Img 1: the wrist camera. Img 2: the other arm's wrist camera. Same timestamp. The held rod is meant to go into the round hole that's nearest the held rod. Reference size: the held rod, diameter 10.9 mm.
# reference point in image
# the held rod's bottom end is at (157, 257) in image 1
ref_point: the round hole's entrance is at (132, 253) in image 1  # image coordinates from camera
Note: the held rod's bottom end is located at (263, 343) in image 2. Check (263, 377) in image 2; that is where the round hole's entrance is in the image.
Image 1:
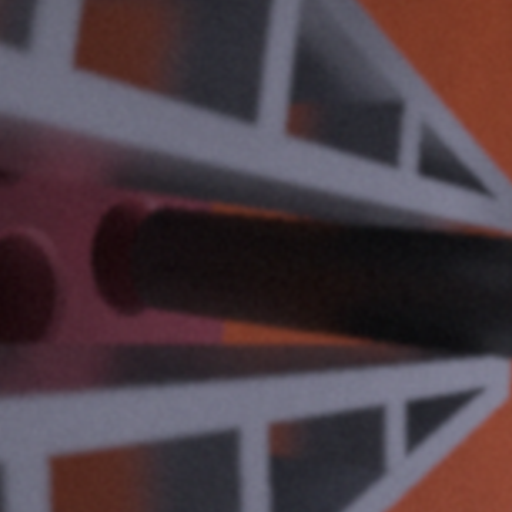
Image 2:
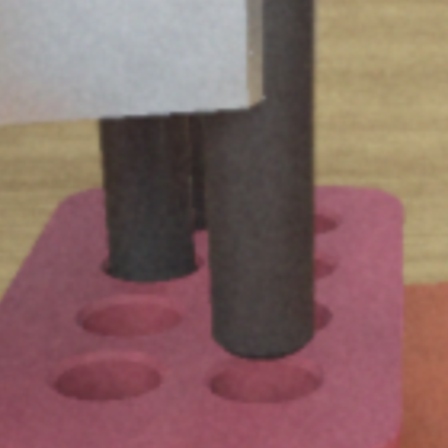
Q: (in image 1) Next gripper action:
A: It's lined up and straight, so push it straight in.
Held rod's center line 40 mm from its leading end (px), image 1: (481, 294)
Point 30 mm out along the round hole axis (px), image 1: (352, 279)
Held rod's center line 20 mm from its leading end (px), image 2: (259, 149)
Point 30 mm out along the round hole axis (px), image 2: (257, 83)
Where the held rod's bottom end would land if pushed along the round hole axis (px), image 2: (264, 377)
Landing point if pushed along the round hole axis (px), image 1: (133, 254)
